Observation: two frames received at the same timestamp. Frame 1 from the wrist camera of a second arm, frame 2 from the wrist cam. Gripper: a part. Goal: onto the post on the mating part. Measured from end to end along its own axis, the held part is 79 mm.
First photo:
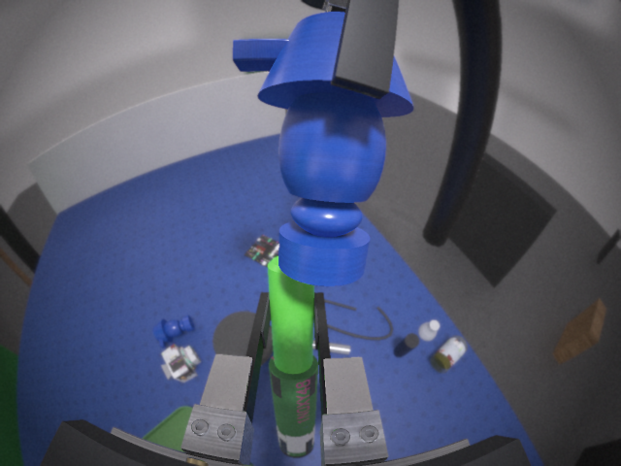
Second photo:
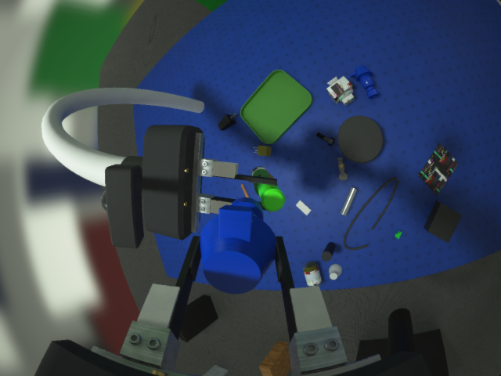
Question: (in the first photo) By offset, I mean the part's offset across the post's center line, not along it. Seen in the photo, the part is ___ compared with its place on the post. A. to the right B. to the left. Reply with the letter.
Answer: A
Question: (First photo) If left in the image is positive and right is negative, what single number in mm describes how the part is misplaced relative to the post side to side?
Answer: -12.0 mm
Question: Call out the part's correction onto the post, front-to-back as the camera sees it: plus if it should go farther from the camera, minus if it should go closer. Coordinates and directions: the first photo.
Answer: +23.4 mm
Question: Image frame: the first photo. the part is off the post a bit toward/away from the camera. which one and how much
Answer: toward, 23.4 mm
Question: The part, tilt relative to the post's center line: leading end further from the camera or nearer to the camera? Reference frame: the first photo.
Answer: Further
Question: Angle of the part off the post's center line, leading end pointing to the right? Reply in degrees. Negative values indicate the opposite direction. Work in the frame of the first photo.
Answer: -4
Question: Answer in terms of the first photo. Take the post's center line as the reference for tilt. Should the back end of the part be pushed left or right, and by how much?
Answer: Left, 4°
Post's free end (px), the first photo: [291, 260]
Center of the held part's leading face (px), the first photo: [321, 264]
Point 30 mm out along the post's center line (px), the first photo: [290, 193]
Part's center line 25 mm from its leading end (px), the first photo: [328, 193]
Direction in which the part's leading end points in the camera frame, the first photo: [-0.07, 0.95, 0.32]
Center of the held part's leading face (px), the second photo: [245, 213]
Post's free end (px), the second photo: [273, 200]
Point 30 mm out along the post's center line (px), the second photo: [279, 211]
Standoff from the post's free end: 6.7 mm
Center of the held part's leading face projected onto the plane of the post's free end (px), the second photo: [245, 211]
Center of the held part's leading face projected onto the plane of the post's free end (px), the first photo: [321, 282]
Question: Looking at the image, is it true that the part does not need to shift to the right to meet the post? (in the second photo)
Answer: No
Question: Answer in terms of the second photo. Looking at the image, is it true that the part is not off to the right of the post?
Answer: Yes
